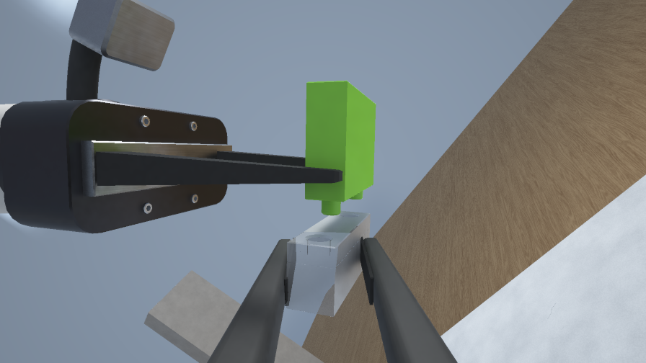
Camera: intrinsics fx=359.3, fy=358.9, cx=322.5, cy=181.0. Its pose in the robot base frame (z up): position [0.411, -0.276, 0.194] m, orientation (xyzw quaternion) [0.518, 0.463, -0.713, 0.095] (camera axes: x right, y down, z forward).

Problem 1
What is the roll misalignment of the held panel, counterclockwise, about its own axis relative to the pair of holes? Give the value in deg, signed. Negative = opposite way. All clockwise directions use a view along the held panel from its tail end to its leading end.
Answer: 1
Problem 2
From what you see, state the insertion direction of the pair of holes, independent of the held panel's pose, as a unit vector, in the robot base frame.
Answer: [0.55, -0.64, -0.53]
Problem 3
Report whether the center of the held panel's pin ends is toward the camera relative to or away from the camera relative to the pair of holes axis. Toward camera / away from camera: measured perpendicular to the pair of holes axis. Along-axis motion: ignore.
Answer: away
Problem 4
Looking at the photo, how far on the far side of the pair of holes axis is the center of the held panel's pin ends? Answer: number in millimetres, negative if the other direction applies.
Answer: 6
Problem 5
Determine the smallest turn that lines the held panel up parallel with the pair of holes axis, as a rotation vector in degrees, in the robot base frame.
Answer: [-1, 0, -1]
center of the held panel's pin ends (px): (344, 205)
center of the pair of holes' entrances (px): (336, 224)
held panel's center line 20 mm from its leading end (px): (345, 158)
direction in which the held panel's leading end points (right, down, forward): [-0.02, 1.00, 0.09]
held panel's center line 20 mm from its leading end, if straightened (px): (346, 158)
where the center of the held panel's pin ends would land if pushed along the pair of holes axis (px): (344, 221)
